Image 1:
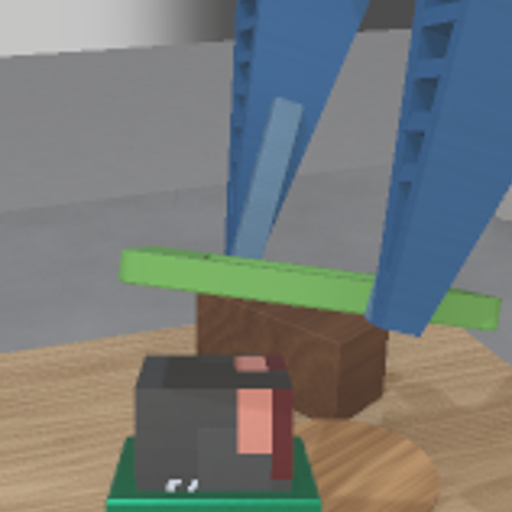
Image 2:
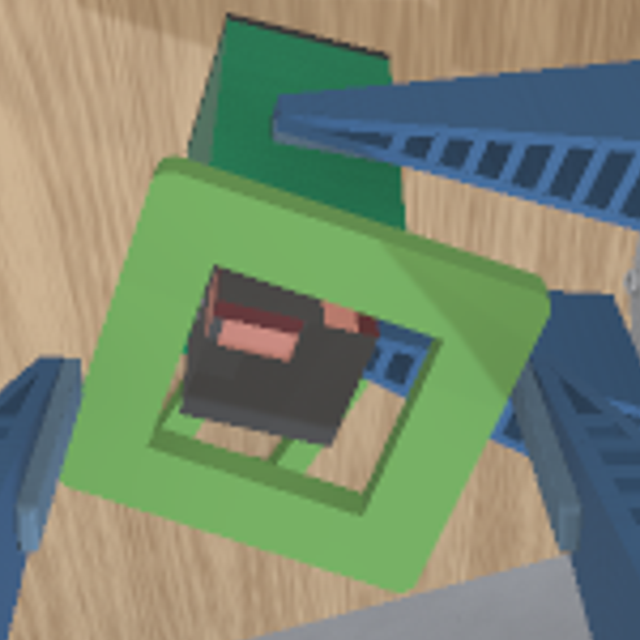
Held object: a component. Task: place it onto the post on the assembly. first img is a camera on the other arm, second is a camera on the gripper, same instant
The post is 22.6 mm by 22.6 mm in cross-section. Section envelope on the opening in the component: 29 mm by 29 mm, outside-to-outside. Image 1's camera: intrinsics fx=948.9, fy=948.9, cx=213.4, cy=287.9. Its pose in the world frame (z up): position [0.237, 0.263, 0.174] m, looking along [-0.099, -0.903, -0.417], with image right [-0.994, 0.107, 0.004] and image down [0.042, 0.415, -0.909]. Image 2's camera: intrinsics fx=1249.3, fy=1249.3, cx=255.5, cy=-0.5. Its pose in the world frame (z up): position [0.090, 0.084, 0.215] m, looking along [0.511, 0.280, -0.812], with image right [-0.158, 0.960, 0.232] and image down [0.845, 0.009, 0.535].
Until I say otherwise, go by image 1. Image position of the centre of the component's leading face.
[296, 295]

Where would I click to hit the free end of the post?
[213, 370]

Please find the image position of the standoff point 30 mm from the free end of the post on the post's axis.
[213, 174]

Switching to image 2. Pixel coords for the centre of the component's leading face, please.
[293, 373]

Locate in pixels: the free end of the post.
[276, 376]

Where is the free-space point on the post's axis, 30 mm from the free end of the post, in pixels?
[270, 566]

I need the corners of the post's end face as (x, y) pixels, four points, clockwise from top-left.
[218, 300], [379, 337], [331, 447], [179, 414]

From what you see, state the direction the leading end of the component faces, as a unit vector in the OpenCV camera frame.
[0.09, -0.35, 0.93]

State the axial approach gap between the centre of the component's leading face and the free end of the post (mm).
11

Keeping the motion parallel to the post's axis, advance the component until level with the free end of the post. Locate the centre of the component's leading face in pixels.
[294, 309]

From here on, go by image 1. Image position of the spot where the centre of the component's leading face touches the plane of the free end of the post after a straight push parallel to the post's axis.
[295, 368]

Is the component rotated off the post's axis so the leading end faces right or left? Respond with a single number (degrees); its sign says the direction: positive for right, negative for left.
-7

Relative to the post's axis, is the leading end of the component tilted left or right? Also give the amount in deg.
7° left

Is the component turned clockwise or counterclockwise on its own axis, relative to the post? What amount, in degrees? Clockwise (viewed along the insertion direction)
2° clockwise

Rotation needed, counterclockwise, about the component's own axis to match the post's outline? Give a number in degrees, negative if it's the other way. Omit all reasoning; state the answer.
2

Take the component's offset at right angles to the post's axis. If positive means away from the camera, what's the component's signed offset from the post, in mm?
+2 mm

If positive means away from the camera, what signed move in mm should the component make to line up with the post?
-2 mm

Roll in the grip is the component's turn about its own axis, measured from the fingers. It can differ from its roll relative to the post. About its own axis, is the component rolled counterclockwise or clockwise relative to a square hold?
Clockwise

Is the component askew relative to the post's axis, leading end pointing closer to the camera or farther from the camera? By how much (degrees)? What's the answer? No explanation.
5° closer

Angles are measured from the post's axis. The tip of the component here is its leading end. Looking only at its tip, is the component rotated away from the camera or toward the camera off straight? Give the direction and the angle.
Toward the camera, 5°
